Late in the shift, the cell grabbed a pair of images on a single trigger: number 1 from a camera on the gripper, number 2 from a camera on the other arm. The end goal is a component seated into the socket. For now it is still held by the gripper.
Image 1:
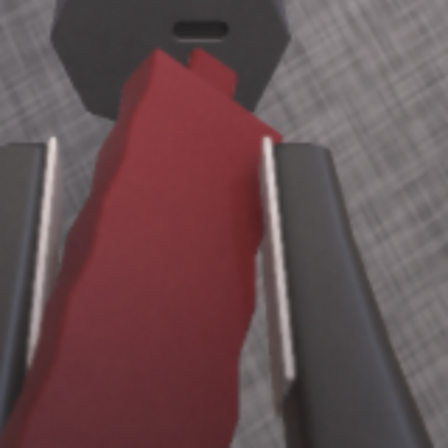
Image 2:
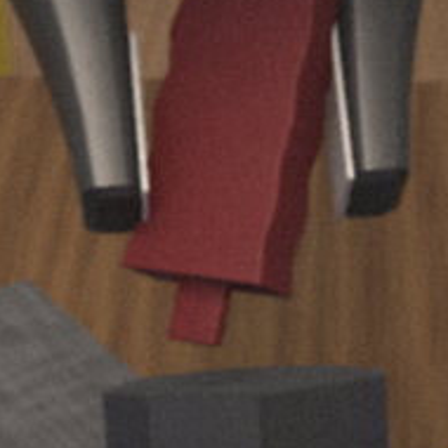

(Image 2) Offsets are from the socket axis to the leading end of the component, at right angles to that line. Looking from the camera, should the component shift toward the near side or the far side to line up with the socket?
Near side

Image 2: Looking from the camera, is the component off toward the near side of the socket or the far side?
Far side

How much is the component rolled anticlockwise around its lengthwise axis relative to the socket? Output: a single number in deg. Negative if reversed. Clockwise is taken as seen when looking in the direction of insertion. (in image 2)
-32

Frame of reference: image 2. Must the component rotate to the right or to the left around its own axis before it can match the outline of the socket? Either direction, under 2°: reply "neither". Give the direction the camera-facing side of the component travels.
Right

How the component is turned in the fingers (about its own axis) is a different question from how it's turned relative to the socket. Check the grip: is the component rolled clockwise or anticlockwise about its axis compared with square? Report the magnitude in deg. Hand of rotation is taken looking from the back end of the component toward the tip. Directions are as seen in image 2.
Clockwise, 31°

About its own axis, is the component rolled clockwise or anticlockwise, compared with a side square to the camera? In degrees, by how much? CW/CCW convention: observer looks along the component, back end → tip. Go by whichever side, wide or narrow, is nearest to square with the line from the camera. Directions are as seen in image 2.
Clockwise, 29°

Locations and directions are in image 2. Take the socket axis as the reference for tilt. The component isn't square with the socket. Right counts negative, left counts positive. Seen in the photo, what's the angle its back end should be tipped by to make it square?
15°

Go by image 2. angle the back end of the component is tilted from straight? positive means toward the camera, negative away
-9°

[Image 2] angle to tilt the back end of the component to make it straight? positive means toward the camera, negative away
+9°

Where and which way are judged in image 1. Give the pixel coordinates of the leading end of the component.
x=213, y=64

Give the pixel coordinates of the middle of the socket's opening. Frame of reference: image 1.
x=200, y=31

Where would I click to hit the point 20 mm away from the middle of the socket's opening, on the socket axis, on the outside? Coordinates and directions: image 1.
x=209, y=164

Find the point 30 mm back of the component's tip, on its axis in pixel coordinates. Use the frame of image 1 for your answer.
x=140, y=339

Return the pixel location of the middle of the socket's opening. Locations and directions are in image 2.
x=210, y=382

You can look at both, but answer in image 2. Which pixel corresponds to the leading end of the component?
x=193, y=342

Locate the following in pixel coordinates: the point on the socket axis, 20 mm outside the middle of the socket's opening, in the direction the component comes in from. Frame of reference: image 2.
x=198, y=193

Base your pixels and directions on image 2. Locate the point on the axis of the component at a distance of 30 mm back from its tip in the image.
x=249, y=69

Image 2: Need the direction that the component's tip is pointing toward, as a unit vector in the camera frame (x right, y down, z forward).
[-0.20, 0.98, -0.06]

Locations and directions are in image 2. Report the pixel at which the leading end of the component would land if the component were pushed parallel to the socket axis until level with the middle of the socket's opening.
x=196, y=382

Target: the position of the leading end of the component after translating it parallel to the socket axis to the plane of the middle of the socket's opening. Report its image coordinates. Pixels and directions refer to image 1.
x=211, y=40
